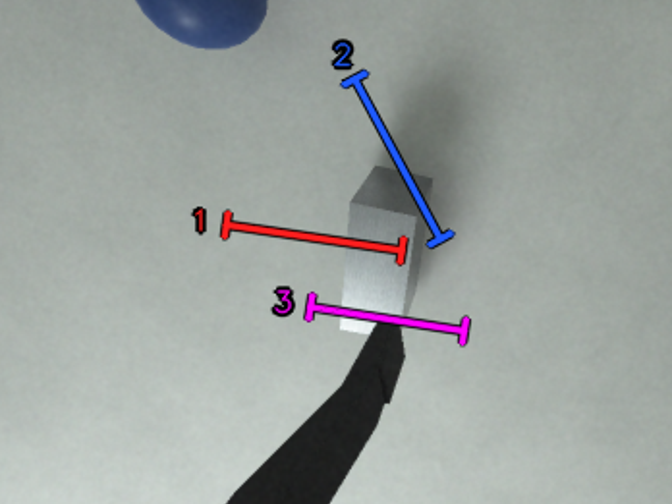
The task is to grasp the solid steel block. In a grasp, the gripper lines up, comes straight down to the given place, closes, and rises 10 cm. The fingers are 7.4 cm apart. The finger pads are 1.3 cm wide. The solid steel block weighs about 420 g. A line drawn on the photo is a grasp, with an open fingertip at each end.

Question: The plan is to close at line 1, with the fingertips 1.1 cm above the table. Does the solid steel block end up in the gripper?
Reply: No.
